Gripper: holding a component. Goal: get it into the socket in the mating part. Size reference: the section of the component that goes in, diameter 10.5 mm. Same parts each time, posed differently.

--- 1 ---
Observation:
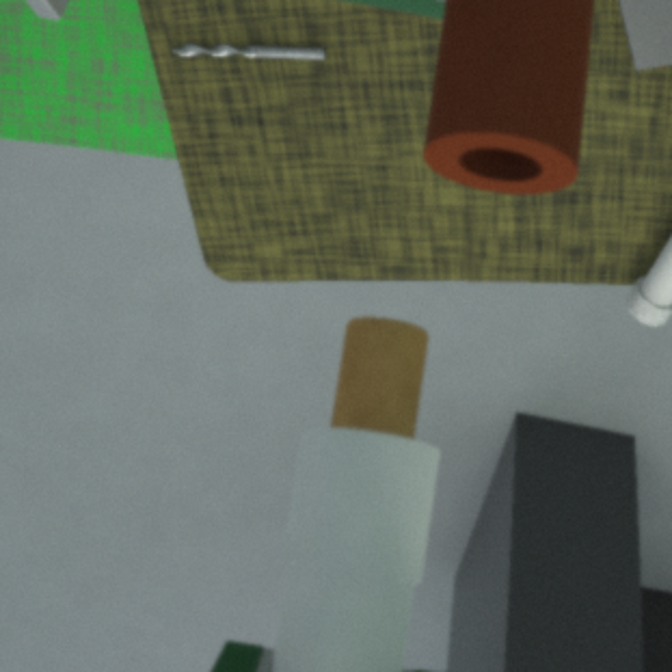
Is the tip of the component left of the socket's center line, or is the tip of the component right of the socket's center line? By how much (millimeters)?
11.5 mm left

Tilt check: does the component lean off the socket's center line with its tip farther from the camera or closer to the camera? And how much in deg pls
0°

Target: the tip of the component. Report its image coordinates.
(388, 327)

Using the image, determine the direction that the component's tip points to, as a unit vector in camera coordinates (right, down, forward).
[0.15, -0.99, 0.02]

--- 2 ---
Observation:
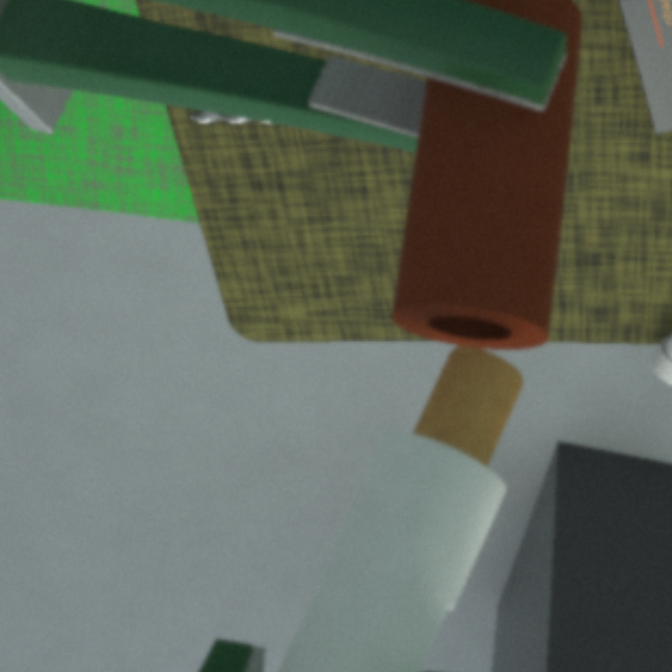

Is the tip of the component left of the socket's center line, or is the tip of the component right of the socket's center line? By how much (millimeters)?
3.0 mm right

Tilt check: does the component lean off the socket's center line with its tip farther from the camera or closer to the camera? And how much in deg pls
8° farther

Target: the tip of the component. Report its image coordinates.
(487, 365)

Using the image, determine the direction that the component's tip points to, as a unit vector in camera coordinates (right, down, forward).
[0.42, -0.90, 0.14]

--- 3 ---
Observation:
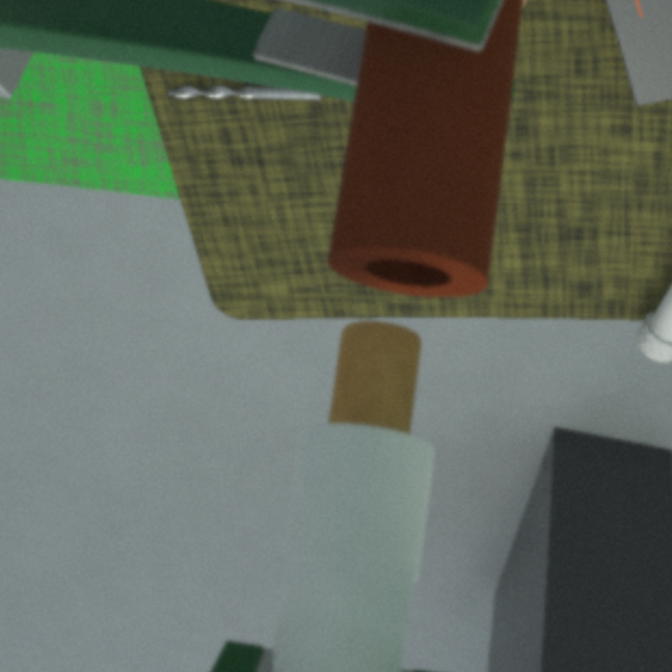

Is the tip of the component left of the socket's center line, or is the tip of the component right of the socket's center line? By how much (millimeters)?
2.1 mm left

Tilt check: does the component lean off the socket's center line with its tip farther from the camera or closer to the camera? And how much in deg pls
6° farther

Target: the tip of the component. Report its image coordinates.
(382, 334)

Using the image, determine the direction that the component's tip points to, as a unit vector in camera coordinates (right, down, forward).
[0.14, -0.98, 0.12]

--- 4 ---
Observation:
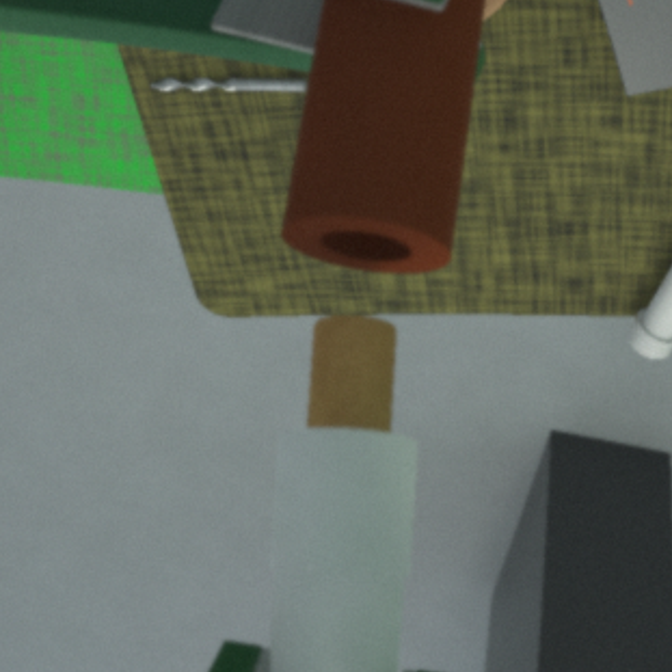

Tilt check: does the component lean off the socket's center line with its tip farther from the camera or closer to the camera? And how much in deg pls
1° farther

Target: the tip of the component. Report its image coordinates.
(355, 325)

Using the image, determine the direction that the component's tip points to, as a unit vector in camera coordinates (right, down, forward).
[0.06, -1.00, 0.03]

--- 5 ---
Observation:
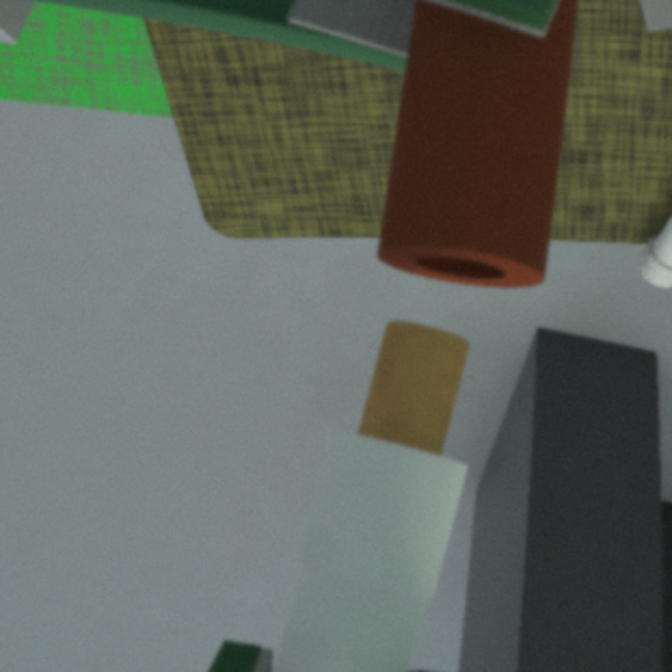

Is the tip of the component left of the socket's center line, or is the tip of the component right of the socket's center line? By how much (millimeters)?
2.8 mm left

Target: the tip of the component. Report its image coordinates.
(428, 332)

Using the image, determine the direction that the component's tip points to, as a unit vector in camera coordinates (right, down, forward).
[0.25, -0.97, -0.08]
